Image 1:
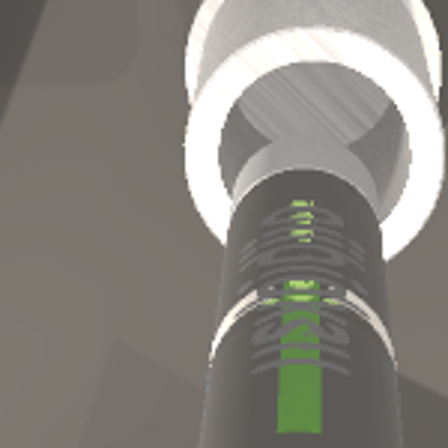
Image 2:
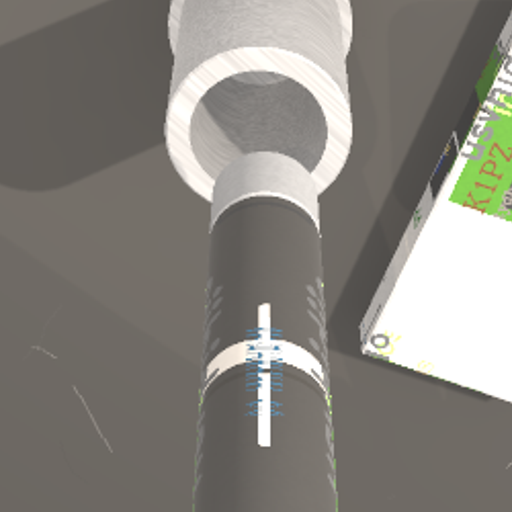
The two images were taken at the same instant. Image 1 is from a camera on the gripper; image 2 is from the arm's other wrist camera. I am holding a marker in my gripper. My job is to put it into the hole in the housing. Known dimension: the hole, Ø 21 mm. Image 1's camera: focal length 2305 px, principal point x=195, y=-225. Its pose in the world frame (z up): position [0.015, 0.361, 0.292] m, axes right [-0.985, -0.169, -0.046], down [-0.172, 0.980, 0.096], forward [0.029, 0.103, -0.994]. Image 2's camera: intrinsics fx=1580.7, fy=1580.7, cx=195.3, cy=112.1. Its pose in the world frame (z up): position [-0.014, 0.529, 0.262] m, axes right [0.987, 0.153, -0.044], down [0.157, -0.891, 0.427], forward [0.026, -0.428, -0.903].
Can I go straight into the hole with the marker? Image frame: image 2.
Yes. It's lined up and straight, so guide it straight in.
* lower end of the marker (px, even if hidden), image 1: x=304, y=205
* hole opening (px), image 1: x=314, y=155
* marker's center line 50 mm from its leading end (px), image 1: x=302, y=381
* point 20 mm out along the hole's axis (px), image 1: x=315, y=207
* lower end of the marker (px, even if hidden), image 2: x=264, y=195
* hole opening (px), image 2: x=258, y=133
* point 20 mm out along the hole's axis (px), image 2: x=257, y=196
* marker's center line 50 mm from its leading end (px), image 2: x=264, y=408
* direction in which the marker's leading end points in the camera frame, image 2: [0.04, -0.43, 0.90]
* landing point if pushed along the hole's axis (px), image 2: x=265, y=134
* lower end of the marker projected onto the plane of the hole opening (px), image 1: x=304, y=154
